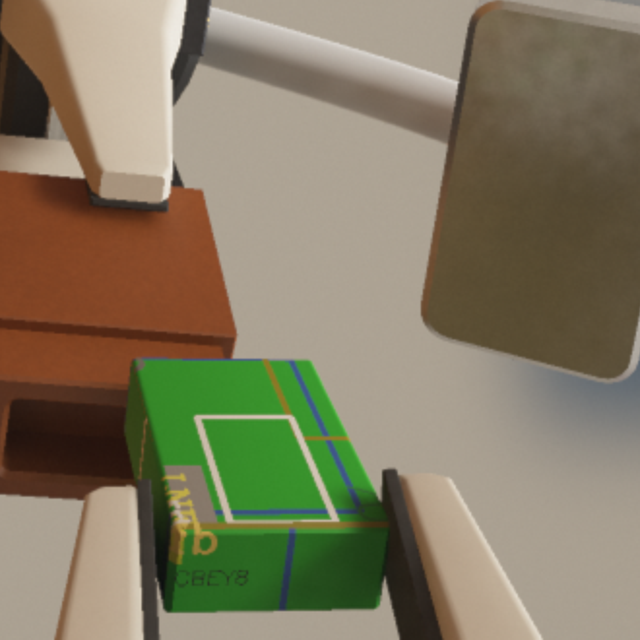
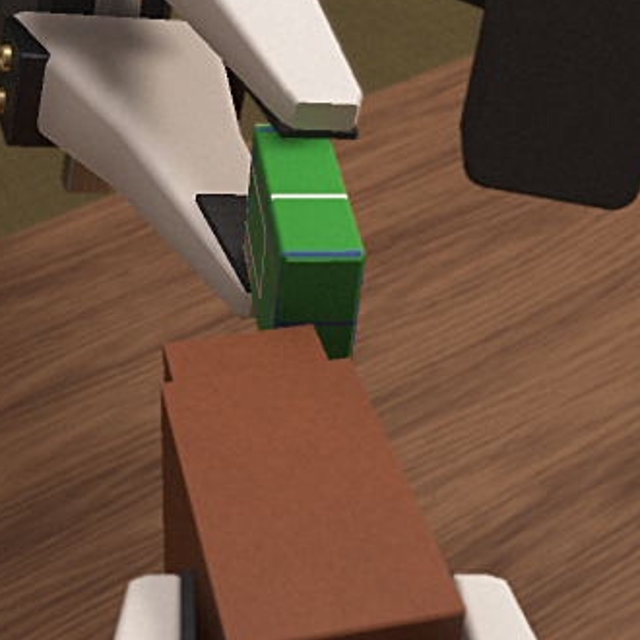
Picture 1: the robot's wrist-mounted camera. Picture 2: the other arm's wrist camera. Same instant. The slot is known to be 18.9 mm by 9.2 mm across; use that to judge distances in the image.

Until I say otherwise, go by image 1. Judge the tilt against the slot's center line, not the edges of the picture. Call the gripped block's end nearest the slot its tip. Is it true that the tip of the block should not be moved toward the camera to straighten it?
No

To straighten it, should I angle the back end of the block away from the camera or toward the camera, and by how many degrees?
Away from the camera, 6 degrees

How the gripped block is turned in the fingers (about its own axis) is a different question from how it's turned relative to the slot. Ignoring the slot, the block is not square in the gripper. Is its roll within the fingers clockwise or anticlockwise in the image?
Clockwise

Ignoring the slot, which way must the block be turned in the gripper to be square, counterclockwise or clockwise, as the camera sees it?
It must be turned counterclockwise in the gripper.

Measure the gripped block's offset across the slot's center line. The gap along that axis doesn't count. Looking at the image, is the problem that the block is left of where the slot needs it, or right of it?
It's right of it.

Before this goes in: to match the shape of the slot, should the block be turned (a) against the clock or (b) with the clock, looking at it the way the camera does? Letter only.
b

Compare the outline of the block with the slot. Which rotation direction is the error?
Counterclockwise

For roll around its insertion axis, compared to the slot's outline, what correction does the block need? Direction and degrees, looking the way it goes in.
Clockwise 3°

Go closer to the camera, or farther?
Farther.

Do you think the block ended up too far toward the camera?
Yes

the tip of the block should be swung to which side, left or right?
right

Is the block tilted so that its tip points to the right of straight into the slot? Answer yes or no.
no

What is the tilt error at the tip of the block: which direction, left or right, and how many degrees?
Left, 4°
